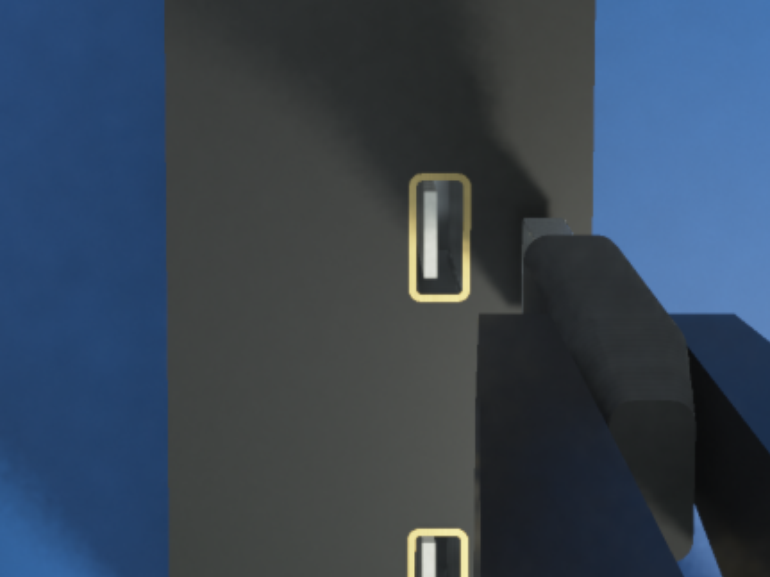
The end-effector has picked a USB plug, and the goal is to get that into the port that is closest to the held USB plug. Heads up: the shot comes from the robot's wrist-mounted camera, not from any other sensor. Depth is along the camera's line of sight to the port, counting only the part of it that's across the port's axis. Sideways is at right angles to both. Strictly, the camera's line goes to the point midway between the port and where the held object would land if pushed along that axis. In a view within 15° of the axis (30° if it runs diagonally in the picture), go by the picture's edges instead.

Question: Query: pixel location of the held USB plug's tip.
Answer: (542, 272)
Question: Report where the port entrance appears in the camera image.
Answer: (439, 237)
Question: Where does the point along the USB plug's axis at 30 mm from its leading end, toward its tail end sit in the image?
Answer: (628, 438)
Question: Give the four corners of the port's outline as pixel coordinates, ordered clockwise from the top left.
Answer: (416, 180), (463, 180), (462, 294), (416, 294)
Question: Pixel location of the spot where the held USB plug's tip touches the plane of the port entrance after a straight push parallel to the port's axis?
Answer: (539, 266)
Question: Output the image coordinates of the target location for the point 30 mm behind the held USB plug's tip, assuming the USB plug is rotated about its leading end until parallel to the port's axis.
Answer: (628, 438)
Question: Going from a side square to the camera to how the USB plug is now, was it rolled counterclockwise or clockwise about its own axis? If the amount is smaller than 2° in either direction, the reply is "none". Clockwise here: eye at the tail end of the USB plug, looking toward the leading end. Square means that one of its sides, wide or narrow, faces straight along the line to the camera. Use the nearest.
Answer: Clockwise
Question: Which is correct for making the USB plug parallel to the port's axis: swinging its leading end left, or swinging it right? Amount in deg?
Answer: 0°
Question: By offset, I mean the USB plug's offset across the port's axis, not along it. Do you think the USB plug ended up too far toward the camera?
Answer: No
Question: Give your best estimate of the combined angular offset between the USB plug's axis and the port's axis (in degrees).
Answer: 0°
